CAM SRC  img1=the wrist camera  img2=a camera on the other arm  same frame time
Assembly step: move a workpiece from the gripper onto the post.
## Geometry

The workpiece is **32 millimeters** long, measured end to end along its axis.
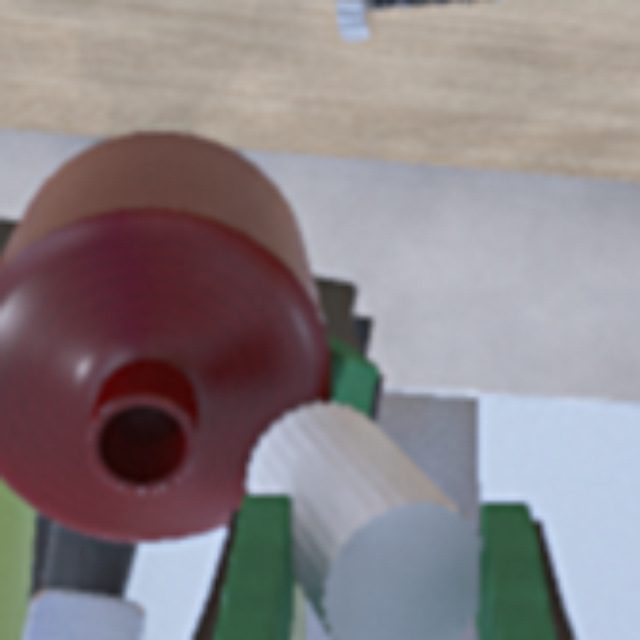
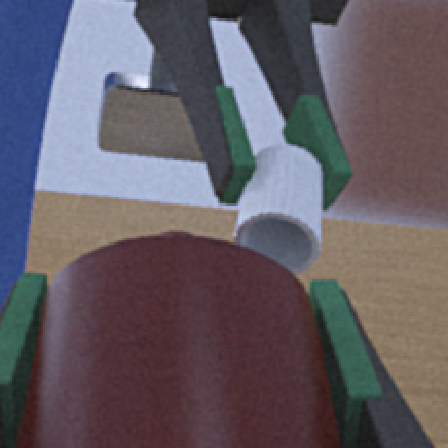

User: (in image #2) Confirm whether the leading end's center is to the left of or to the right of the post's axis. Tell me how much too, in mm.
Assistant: right, 25.3 mm
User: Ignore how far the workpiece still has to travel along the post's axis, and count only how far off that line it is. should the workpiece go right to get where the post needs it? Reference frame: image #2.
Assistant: no
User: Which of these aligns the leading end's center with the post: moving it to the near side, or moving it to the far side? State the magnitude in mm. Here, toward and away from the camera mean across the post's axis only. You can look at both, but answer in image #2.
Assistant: near side, 5.2 mm
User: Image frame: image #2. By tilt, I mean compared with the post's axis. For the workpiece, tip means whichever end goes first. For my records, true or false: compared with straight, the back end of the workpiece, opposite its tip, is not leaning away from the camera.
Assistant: False
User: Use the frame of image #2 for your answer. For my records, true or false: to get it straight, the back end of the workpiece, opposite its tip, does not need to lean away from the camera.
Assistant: True
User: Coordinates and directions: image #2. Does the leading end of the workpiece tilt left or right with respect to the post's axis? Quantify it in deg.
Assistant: left, 11°
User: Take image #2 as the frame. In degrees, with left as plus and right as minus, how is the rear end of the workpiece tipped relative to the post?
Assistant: -11°
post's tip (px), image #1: (142, 445)
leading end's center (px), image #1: (318, 473)
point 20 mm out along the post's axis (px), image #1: (133, 525)
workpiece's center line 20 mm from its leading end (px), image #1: (369, 539)
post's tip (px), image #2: (176, 251)
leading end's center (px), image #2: (276, 245)
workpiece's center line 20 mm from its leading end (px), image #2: (281, 198)
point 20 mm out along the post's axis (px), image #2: (176, 192)
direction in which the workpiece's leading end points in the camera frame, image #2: [-0.28, 0.49, -0.83]
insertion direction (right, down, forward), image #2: [-0.06, 0.63, -0.78]
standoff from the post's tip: 4.4 mm
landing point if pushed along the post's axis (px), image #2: (278, 259)
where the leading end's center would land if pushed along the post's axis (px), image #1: (315, 457)
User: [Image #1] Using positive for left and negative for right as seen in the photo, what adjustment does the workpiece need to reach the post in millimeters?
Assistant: +25.6 mm
